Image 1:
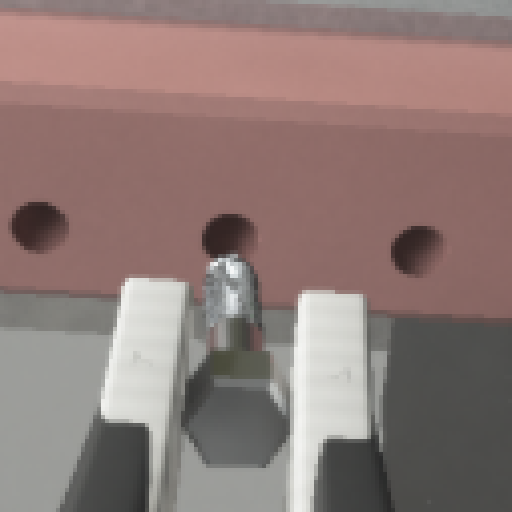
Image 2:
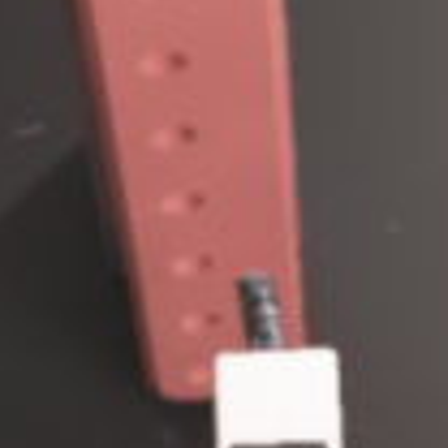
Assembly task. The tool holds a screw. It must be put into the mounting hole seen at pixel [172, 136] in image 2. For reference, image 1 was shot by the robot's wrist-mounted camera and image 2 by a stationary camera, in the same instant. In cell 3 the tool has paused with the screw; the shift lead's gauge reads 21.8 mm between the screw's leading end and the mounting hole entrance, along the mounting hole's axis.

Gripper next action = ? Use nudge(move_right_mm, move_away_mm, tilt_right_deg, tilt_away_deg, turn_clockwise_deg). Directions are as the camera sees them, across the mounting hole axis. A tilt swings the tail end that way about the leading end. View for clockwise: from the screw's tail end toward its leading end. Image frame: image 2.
nudge(-7.1, -0.3, 0, -3, 0)
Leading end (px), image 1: (231, 279)
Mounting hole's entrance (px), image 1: (230, 239)
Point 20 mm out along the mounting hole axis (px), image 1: (225, 338)
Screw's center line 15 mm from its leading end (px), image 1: (236, 370)
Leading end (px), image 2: (253, 279)
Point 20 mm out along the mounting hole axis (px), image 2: (196, 275)
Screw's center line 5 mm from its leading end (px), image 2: (260, 315)
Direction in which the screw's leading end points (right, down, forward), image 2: [-0.17, -0.93, 0.34]
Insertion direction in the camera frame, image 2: [-0.17, -0.91, 0.38]
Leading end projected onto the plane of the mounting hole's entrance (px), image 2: (226, 128)
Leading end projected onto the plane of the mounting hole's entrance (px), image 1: (235, 177)
